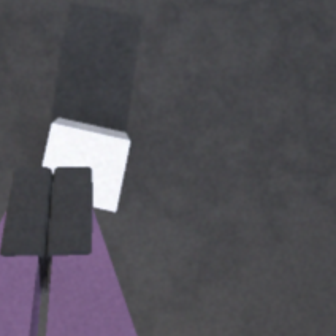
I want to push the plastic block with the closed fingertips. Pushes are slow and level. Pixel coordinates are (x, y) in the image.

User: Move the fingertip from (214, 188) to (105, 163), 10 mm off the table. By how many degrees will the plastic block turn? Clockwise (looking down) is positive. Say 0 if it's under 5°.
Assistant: 0
